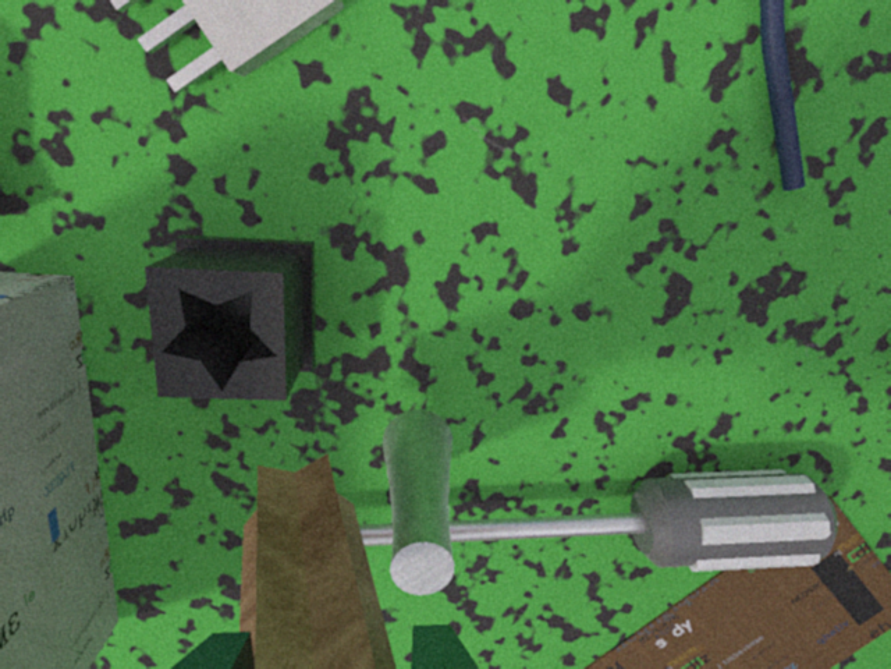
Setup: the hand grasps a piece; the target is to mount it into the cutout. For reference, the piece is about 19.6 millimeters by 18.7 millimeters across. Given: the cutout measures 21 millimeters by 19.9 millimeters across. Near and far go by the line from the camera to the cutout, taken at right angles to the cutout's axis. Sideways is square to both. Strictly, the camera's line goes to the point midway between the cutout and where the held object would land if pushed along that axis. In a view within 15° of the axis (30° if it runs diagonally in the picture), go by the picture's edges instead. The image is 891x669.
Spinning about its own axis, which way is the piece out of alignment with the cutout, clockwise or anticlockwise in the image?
It's out anticlockwise.
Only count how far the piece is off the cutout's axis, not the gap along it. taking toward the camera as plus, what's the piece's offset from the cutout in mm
-16.7 mm
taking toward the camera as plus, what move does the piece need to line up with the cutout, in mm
+16.7 mm
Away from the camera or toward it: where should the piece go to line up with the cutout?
Toward it
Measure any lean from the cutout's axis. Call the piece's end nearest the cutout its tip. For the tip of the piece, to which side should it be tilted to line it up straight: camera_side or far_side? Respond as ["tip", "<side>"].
["tip", "camera_side"]
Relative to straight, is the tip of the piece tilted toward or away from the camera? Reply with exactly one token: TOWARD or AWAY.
AWAY
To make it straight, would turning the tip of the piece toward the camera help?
Yes
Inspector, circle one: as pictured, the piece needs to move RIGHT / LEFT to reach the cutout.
Left
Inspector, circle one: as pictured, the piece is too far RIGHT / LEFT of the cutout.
Right
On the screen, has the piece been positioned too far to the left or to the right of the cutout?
It has been positioned too far to the right.
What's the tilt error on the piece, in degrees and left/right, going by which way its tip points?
11° left
